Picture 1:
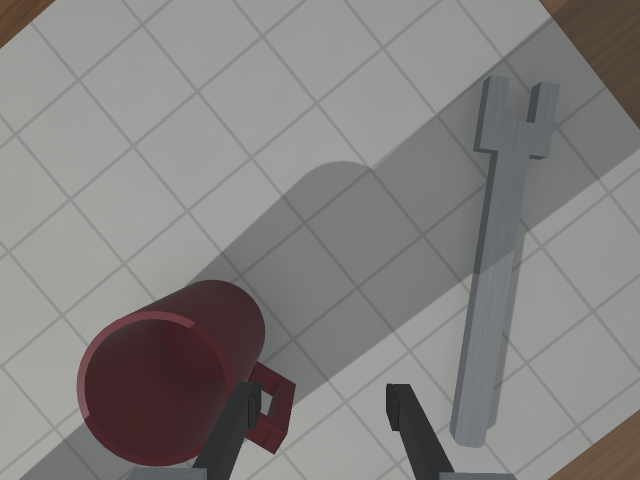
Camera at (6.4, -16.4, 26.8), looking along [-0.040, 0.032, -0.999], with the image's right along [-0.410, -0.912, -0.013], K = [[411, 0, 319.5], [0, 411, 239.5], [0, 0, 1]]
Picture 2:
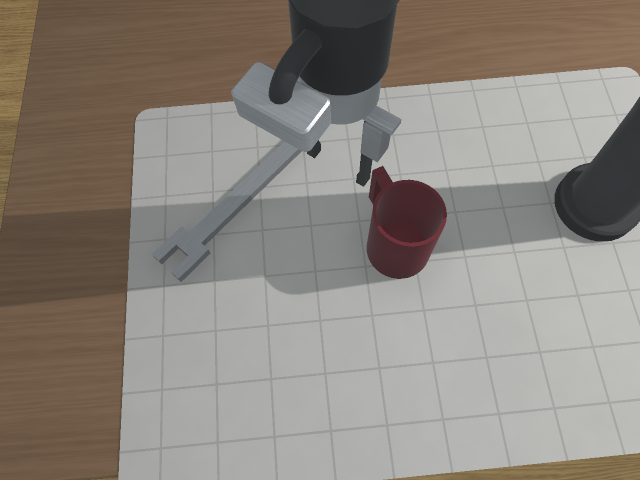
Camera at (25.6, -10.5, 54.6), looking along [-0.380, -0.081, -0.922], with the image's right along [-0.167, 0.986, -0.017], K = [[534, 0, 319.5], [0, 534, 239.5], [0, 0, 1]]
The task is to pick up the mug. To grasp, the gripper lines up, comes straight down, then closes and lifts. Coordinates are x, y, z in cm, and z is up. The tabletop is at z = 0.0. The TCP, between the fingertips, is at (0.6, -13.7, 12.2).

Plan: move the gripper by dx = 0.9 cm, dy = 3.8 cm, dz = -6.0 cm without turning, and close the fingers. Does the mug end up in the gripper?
Yes.

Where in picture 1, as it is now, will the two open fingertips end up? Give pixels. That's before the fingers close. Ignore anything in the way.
(204, 358) and (292, 359)

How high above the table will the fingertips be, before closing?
6.2 cm

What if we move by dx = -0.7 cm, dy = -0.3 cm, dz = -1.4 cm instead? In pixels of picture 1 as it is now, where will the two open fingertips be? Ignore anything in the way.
(281, 392) and (395, 393)

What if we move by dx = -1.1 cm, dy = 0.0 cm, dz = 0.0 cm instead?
(273, 422) and (398, 423)

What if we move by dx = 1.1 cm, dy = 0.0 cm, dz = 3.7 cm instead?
(223, 417) and (389, 420)

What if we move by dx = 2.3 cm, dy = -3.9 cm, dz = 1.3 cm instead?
(334, 302) and (473, 304)
